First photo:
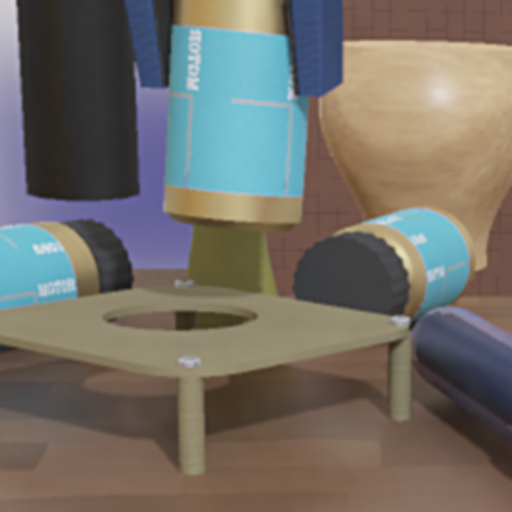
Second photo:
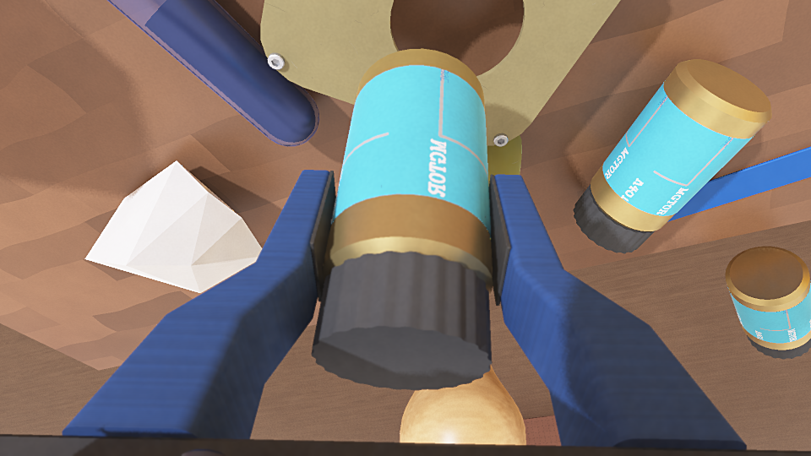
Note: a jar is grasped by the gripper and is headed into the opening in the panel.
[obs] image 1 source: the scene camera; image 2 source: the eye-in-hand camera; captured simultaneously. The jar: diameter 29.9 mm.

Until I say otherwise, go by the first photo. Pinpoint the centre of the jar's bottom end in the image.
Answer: [232, 225]
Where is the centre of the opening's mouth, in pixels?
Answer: [180, 316]
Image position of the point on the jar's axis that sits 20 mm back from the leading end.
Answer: [237, 133]
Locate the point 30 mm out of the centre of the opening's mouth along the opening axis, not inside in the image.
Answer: [176, 179]
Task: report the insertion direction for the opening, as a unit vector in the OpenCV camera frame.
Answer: [-0.03, 0.96, 0.28]
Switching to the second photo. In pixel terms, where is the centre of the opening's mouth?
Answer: [456, 25]
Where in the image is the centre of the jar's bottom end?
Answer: [420, 99]
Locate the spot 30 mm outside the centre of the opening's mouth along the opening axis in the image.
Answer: [463, 92]
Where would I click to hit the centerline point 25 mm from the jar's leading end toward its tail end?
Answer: [414, 178]
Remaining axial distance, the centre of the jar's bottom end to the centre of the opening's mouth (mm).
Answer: 20 mm
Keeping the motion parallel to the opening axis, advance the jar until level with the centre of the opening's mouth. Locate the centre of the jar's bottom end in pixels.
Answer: [421, 56]
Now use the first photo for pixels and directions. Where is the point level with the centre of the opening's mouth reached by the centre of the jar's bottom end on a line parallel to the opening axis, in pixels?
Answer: [234, 312]
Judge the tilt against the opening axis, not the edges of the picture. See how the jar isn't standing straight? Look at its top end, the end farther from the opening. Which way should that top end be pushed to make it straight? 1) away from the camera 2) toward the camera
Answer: 2
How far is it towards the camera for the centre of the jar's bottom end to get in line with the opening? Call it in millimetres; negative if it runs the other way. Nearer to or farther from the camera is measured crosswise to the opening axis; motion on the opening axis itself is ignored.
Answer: 4
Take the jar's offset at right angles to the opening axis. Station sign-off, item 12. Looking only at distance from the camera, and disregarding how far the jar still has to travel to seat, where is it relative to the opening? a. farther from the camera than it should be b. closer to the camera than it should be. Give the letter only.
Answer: a
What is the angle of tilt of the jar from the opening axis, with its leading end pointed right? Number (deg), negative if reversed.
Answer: -4.6
